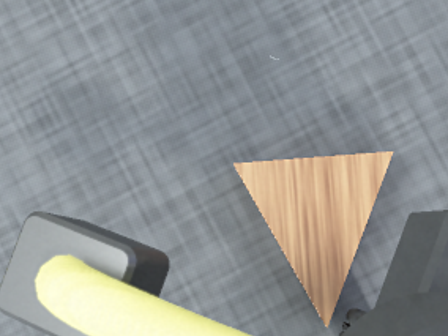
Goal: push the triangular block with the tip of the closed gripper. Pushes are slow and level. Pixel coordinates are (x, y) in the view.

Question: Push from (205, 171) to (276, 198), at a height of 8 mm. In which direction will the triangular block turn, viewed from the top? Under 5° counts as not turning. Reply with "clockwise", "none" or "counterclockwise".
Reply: clockwise
